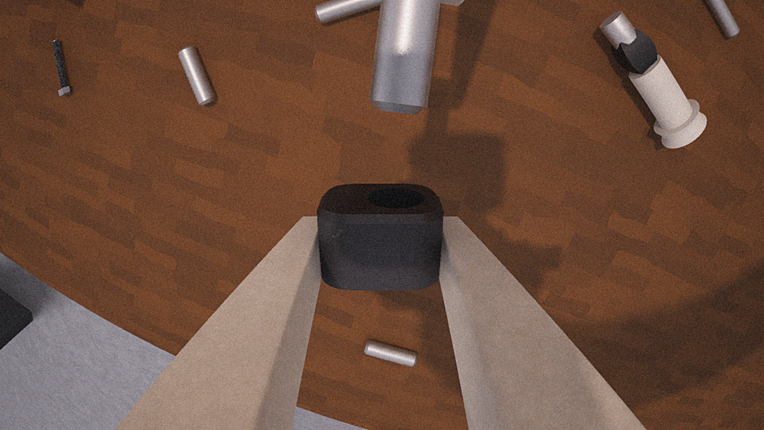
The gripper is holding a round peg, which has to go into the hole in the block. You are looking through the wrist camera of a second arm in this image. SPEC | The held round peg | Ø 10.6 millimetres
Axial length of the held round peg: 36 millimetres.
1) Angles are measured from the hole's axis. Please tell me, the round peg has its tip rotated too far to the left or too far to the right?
Too far to the left.
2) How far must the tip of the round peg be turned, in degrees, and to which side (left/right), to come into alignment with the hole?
7 degrees, right
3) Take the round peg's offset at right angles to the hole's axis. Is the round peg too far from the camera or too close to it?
Too close to the camera, by 5 mm.
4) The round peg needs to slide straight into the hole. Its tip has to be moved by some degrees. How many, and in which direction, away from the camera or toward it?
6 degrees, away from the camera.
